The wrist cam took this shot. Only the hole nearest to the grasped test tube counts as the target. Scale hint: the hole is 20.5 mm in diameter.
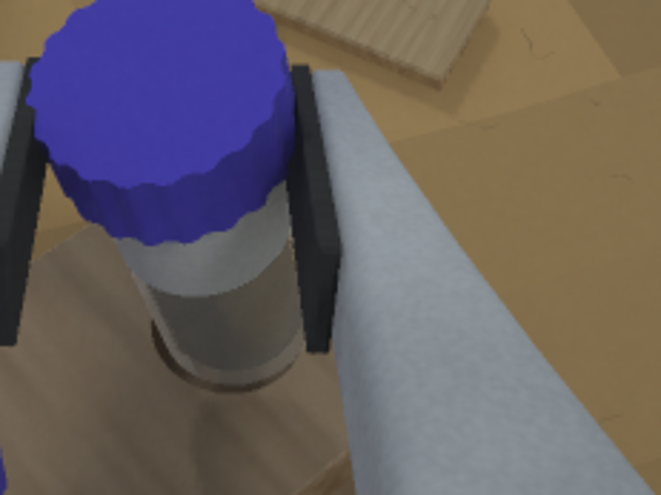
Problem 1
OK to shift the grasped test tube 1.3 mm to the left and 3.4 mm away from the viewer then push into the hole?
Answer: Not yet. Tilt the grasped test tube's back end 12.4 degrees to the right and 4.9 degrees away from the viewer, pivoting on its tip. Then make that move, and guide it straight in.
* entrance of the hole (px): x=227, y=323
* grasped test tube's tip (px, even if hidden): x=239, y=314
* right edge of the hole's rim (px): x=304, y=333
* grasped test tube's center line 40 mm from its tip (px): x=173, y=131
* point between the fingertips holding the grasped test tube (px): x=167, y=107
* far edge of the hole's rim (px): x=235, y=259
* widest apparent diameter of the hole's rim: 154 px
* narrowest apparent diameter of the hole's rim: 133 px
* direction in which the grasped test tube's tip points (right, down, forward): [0.19, 0.55, 0.82]
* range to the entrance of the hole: 16.3 cm
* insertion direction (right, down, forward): [-0.03, 0.60, 0.80]
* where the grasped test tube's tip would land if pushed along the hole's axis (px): x=235, y=347
